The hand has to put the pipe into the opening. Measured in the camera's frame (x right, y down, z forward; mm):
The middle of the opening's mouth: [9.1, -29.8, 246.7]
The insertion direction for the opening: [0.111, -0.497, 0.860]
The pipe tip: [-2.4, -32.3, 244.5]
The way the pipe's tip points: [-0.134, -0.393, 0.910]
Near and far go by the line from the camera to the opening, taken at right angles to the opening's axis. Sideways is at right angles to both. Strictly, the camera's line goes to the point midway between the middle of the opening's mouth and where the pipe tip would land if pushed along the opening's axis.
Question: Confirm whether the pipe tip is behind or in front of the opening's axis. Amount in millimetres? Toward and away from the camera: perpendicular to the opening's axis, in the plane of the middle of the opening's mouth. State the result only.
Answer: 0.7 mm in front
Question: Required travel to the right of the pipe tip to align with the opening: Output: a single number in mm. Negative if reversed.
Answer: 11.8
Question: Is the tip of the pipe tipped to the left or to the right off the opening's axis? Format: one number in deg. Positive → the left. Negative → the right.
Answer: 12
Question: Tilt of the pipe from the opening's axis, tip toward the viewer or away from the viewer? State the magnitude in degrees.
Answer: 10° away
